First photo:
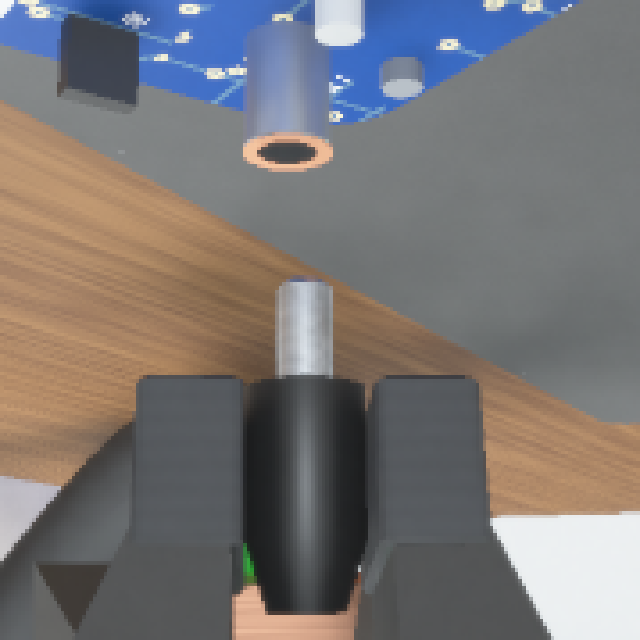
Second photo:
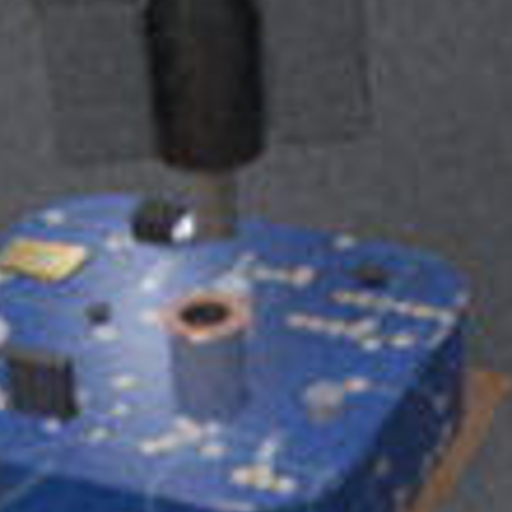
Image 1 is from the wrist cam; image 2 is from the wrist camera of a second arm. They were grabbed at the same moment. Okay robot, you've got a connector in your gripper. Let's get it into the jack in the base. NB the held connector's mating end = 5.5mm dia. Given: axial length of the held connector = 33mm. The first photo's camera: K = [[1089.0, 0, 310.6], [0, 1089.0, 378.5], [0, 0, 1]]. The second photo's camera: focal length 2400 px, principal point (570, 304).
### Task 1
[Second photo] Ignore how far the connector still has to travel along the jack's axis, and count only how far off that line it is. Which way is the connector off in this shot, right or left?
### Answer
It's off to the right.
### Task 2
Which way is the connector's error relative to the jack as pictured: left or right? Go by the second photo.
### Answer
Right
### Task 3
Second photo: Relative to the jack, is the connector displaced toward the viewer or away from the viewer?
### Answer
Toward the viewer
